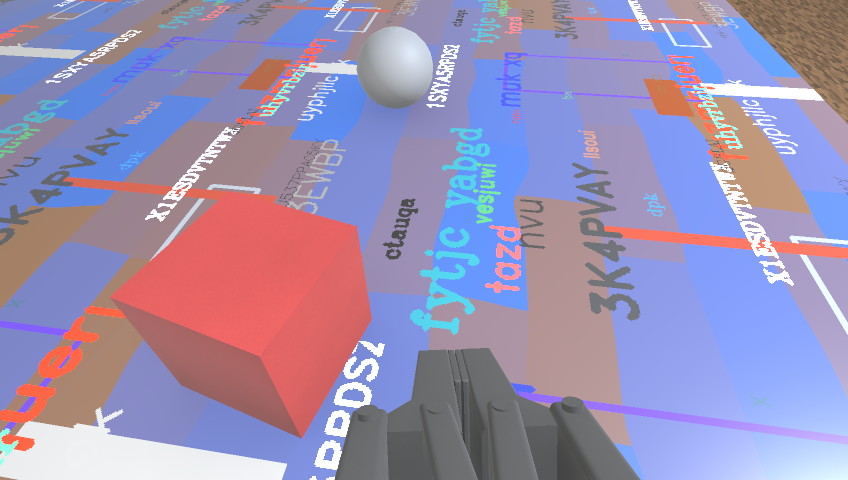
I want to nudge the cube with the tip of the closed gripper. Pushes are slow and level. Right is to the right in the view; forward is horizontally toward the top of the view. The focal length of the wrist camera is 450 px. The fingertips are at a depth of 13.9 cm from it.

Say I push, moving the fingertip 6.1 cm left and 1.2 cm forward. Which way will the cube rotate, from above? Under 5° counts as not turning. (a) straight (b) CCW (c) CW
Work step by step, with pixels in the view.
The push goes from [455, 384] to [267, 352].
In the view, it goes mostly left.
The center of mass is at [264, 310]. Projected to the push's height, it's at [266, 316].
The push's line passes below the center of mass.
Pushing left, below the center of mass, turns it clockwise.
Answer: c

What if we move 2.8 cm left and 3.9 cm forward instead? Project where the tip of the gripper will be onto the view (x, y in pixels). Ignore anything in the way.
[375, 286]

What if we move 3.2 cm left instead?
[350, 385]

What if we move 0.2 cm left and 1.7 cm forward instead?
[446, 337]

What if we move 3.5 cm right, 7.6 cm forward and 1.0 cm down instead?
[525, 235]

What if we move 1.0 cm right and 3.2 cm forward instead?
[478, 300]
